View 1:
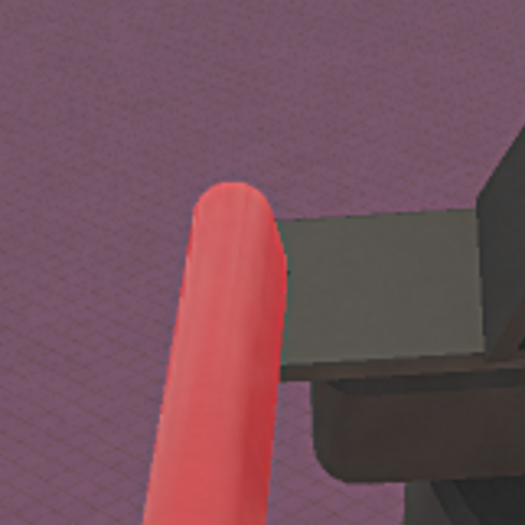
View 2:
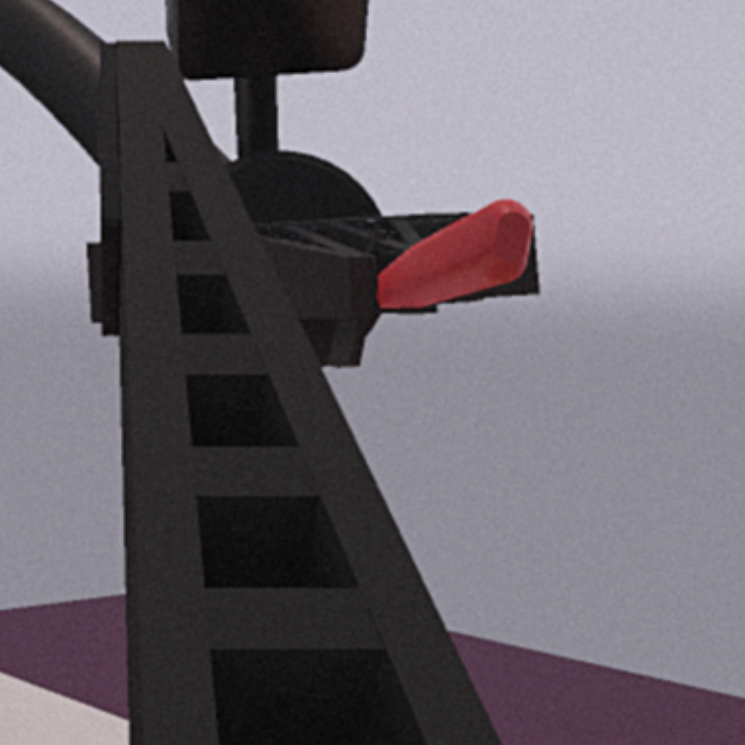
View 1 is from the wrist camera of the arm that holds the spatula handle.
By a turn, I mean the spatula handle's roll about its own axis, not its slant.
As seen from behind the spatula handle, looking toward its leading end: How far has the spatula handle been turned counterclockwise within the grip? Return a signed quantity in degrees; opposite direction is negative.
17

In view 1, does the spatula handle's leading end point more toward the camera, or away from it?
Away

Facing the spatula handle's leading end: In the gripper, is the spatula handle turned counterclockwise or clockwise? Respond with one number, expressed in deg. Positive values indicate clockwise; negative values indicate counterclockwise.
17

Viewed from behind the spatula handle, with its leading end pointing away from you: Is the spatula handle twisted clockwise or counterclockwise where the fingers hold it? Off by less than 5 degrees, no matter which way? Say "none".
Counterclockwise

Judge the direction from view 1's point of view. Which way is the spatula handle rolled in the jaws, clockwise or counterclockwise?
Counterclockwise
